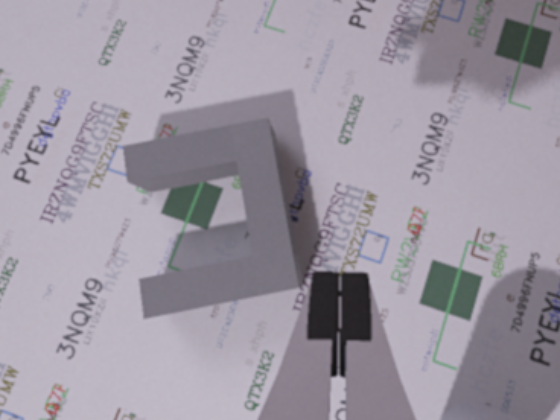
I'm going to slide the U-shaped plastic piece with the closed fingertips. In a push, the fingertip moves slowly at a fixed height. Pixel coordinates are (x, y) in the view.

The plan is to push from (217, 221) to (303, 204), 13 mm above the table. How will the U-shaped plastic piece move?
It slides along with almost no turn.
